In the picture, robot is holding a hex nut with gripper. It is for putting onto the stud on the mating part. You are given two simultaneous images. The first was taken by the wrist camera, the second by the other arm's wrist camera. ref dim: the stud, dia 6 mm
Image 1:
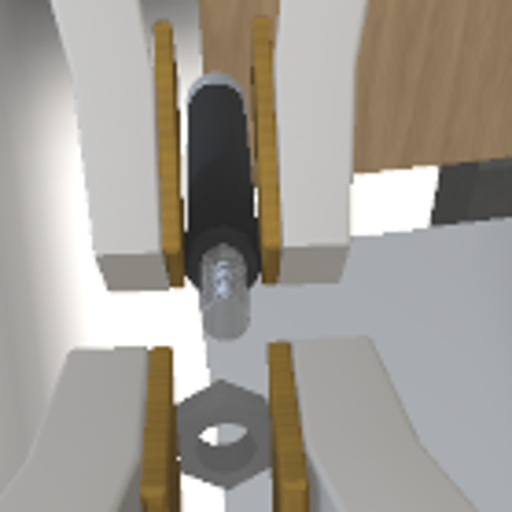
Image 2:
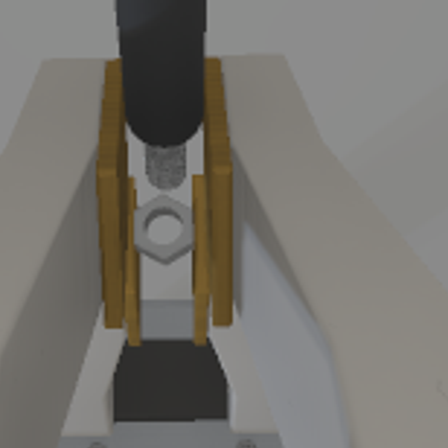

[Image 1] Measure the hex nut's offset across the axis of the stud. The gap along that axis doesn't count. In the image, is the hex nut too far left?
Yes
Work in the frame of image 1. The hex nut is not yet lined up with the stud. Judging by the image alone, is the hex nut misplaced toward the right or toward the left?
Toward the left
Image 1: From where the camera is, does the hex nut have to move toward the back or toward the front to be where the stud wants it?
front
